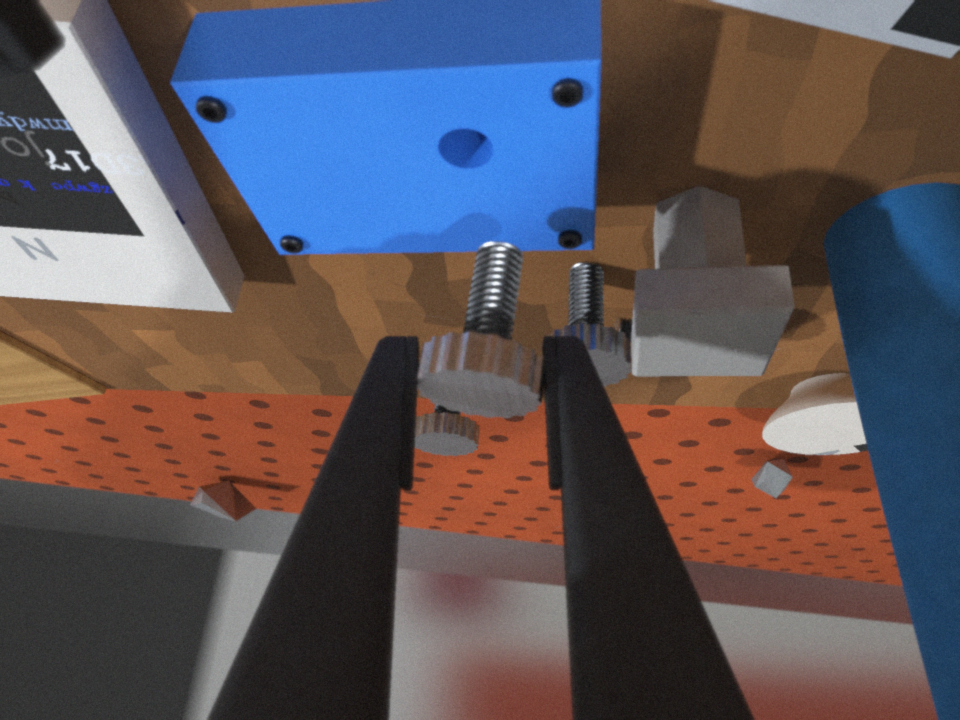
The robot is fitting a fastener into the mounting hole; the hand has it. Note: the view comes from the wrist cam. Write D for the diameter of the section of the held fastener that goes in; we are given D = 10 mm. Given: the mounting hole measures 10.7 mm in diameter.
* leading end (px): [500, 253]
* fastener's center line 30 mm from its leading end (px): [479, 387]
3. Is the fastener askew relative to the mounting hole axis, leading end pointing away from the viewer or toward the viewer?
toward
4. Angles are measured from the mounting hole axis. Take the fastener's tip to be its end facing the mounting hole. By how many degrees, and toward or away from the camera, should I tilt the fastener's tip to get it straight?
3.2 degrees, away from the camera.
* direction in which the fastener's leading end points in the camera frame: [0.15, -0.91, 0.40]
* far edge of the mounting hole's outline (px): [465, 168]
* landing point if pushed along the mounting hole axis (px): [503, 208]
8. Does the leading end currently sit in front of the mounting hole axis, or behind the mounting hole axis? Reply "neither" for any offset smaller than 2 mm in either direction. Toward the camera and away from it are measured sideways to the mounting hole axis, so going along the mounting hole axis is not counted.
behind
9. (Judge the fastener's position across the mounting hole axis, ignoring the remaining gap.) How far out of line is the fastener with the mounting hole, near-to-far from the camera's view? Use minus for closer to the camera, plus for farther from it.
+16.5 mm
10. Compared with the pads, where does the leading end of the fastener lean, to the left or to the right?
right
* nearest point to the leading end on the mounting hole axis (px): [460, 197]
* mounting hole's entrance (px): [465, 149]
